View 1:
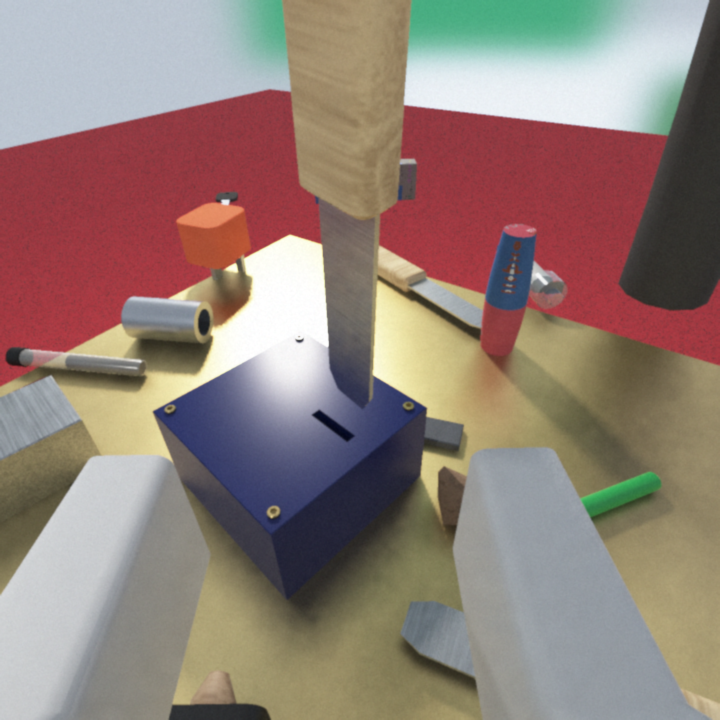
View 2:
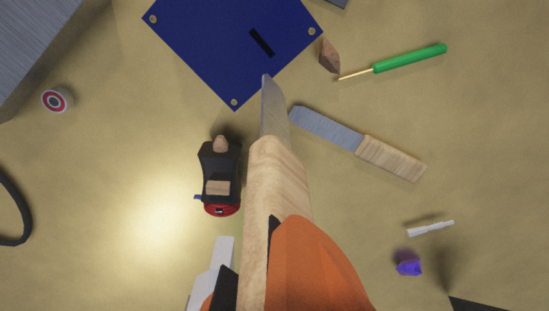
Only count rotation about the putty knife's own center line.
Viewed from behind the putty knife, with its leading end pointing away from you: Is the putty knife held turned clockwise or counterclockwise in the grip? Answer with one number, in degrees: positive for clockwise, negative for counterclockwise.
7
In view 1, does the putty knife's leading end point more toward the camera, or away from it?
away
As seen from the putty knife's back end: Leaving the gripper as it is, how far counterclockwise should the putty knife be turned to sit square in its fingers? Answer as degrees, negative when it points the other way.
7
